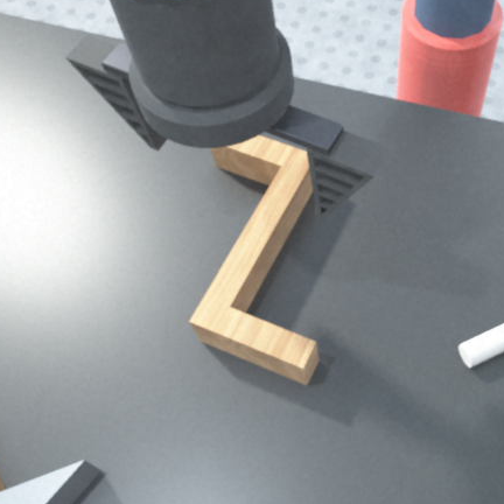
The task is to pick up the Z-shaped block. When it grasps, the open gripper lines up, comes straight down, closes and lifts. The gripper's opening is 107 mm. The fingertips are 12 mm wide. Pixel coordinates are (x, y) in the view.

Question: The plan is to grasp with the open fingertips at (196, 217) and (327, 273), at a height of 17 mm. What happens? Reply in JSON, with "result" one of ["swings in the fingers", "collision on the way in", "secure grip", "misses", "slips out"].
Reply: {"result": "secure grip"}
